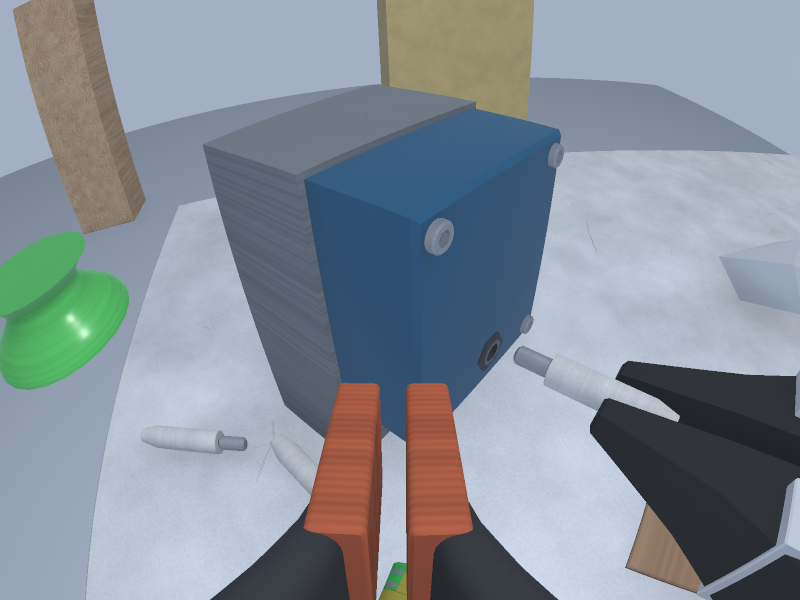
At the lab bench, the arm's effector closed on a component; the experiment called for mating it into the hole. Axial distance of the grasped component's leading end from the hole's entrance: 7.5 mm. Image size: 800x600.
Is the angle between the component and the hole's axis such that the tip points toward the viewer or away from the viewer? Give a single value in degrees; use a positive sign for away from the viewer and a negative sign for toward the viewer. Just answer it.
3
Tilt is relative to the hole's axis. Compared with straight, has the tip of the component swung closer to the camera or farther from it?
farther
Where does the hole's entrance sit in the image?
[492, 352]
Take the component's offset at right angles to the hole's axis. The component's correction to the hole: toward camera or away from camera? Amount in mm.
Away from camera, 3 mm.
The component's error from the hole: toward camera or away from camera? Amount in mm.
Toward camera, 3 mm.
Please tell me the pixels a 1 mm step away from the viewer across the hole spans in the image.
1.0
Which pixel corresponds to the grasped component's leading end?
[516, 353]
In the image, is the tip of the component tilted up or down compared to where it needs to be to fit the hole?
down
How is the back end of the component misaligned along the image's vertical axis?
Tilted up
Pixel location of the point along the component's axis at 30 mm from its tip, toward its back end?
[614, 399]
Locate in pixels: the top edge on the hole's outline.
[497, 343]
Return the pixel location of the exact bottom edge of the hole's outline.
[487, 361]
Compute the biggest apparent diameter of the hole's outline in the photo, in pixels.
20 px
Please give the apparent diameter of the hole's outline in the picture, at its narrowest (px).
6 px
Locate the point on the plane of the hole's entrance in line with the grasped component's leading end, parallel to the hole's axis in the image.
[494, 341]
